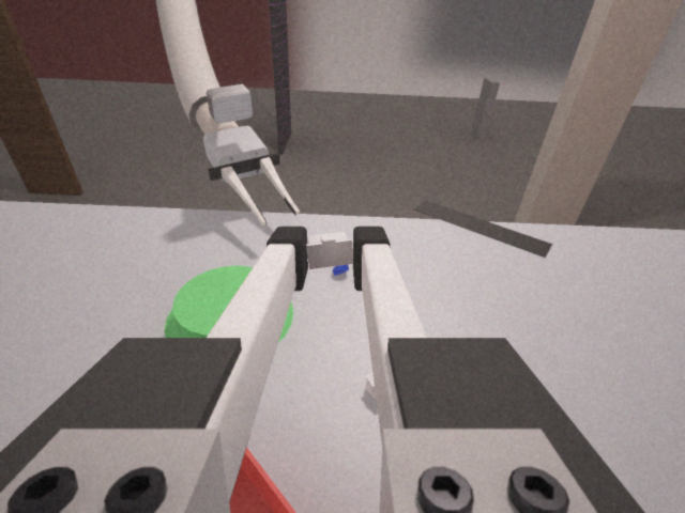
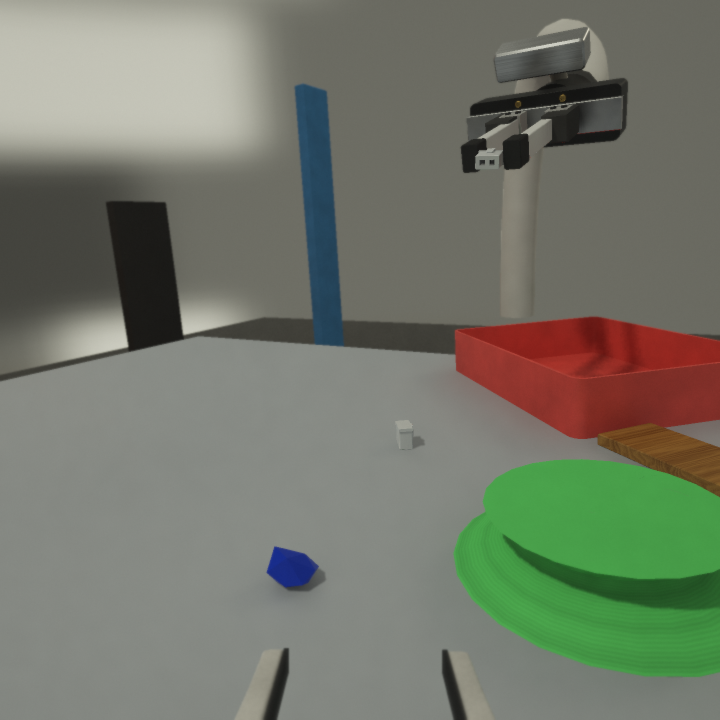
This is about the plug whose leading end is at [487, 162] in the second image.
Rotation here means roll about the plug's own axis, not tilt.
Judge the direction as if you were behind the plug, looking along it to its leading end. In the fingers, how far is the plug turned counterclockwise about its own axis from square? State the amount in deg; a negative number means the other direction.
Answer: 5
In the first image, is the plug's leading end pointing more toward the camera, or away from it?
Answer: away
